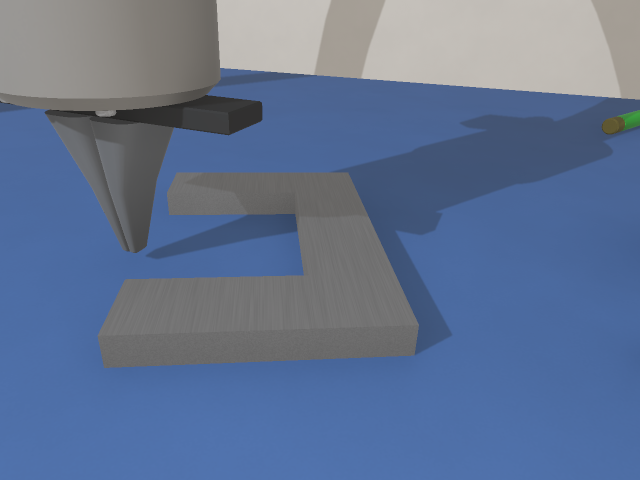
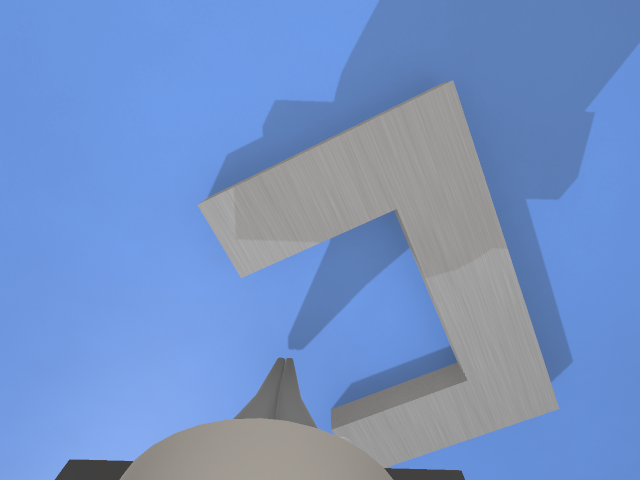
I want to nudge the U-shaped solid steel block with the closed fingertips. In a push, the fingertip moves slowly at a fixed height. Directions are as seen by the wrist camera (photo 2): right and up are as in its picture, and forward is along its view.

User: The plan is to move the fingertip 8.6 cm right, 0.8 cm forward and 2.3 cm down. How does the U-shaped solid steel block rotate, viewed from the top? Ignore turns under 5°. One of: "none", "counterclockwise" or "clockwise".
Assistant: counterclockwise
